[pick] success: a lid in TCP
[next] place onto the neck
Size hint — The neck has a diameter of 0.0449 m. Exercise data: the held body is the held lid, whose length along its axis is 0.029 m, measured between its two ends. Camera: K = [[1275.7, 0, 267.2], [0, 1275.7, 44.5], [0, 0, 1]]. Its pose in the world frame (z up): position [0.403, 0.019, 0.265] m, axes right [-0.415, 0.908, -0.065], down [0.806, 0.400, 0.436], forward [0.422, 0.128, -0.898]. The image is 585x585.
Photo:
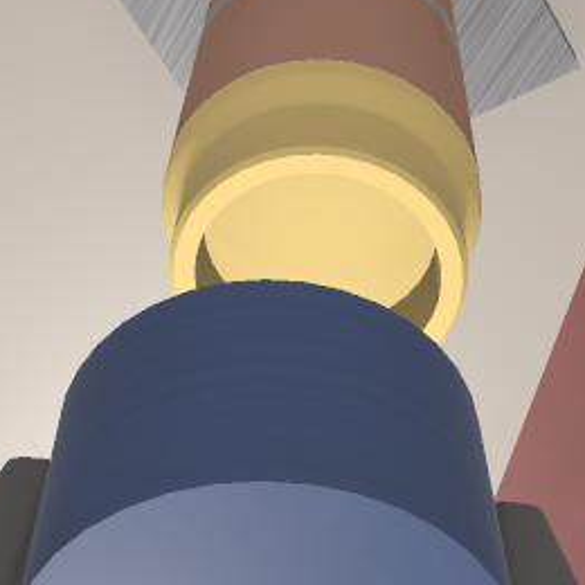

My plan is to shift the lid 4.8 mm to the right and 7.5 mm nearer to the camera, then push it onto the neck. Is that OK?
Not yet. That move goes the wrong way. Swing the lid's rear end 3° to the left, pivoting on its leading end. Move the lid 4.8 mm to the right and 7.5 mm further from the camera. Then push it straight on.

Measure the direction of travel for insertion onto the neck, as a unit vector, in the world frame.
[0.00, 0.00, -1.00]

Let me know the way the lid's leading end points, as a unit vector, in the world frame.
[0.02, -0.05, -1.00]

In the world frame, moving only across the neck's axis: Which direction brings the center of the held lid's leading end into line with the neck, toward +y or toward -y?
+y

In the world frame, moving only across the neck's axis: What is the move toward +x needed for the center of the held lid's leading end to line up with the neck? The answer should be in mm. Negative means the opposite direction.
5.1

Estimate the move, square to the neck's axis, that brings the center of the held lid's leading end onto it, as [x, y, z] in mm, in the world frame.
[5.1, 7.2, 0.0]
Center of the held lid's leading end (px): [268, 449]
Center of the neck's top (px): [317, 279]
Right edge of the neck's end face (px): [461, 290]
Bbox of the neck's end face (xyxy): [174, 155, 462, 391]
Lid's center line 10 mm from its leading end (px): [267, 516]
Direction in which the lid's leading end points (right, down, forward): [0.01, -0.44, 0.90]
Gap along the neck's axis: 43.6 mm
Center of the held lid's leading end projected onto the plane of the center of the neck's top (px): [287, 235]
